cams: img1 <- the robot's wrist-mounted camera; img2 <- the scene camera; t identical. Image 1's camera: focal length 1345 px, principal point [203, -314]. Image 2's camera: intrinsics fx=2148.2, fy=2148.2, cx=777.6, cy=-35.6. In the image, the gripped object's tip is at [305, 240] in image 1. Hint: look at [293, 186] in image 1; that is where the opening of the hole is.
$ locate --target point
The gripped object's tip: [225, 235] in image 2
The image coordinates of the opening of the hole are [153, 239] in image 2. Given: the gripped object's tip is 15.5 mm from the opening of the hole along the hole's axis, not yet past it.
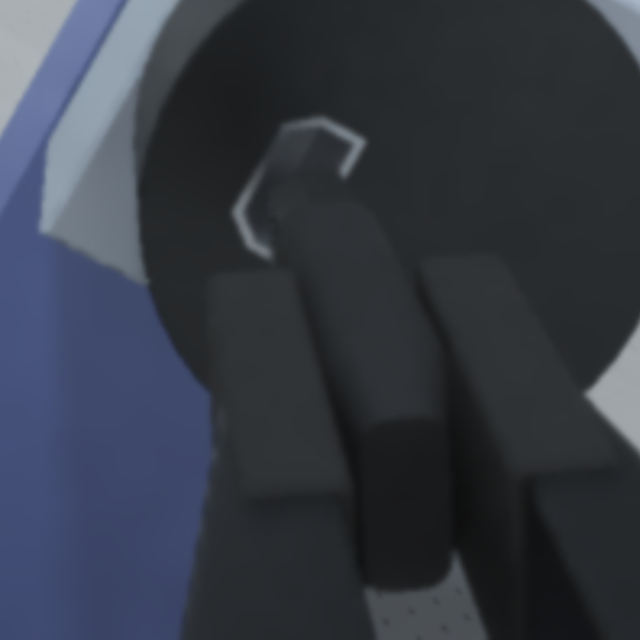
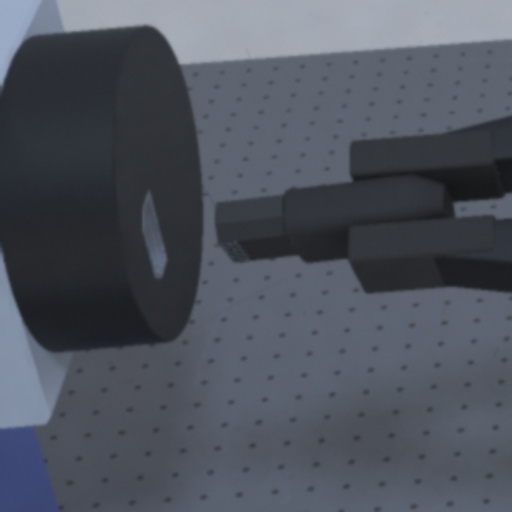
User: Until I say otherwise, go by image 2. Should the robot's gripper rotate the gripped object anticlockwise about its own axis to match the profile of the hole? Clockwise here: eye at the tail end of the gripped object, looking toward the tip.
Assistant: No
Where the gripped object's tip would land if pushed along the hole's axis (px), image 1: [286, 183]

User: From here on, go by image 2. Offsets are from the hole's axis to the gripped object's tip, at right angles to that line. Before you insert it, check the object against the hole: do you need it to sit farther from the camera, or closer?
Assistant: Farther

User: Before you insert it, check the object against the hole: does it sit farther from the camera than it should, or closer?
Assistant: Closer

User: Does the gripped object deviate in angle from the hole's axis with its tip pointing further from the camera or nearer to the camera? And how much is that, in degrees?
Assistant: 1° further

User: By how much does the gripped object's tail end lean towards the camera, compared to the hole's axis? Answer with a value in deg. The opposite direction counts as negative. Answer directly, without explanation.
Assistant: 1
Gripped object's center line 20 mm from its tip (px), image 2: [319, 224]
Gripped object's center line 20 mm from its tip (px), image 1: [339, 329]
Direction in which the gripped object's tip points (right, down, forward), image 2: [-0.99, 0.12, 0.00]
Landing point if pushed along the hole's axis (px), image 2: [152, 242]

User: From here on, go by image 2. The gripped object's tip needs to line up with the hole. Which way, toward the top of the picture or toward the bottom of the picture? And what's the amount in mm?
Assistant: 0.6 mm up

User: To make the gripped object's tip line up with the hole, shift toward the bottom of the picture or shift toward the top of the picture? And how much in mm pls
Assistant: 0.6 mm up
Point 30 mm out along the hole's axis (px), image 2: [295, 226]

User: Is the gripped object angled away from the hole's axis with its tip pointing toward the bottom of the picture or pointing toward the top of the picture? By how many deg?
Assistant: 1° down
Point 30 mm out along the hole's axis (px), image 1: [336, 311]

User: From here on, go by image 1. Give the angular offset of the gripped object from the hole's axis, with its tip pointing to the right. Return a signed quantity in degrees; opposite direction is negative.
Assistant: -1
